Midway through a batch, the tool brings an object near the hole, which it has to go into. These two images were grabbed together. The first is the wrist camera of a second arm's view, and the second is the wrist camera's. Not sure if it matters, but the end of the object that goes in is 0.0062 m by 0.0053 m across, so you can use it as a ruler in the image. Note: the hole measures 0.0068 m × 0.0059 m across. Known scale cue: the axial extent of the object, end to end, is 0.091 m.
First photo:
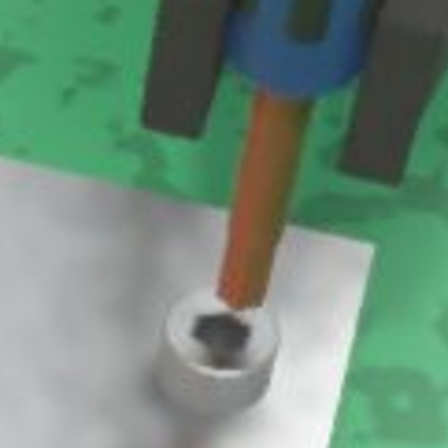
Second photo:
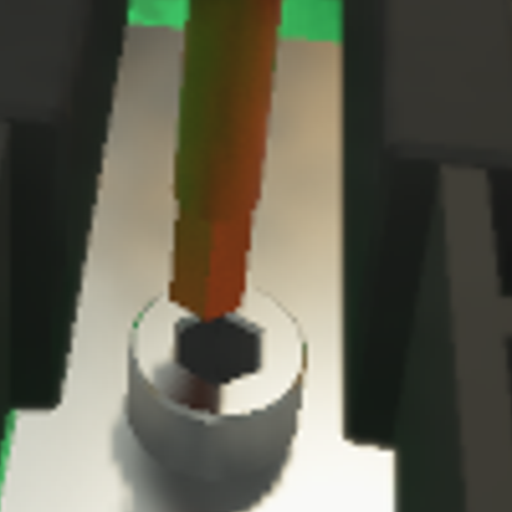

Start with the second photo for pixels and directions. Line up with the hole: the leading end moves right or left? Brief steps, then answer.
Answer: Leading end at [207, 291], hole at [218, 345]
Gap along the axis ≈ 5.8 mm
Pushed straight in, it lands at [202, 346]
Its miss has a component of 16.1 px left
Scale that way ≈ 13.45 px/mm
Offset = 16.1 / 13.45 = 1.2 mm
Answer: Right

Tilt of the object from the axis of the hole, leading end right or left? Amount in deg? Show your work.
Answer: Leading end at [207, 291]
20 mm back along its center line: [227, 80]
If it were straight, that would be at [224, 80]
The difference has a component of 2.4 px right
At about 15.04 px/mm, that's 2.4 / 15.04 = 0.2 mm
Its rear end leans asin(0.2 / 20) = 1° that way, so its leading end points left
Answer: Left, 1°

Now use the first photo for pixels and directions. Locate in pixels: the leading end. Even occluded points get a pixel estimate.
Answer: [241, 294]

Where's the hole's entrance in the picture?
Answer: [221, 329]

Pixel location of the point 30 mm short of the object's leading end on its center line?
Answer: [287, 85]

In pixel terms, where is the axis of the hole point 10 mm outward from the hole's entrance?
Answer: [235, 267]

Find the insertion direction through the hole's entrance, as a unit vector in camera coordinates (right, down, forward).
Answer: [-0.04, 0.61, 0.79]

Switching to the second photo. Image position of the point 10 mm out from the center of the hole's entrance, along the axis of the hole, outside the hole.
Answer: [227, 249]

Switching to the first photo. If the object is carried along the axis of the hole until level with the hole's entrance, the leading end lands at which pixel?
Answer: [232, 330]
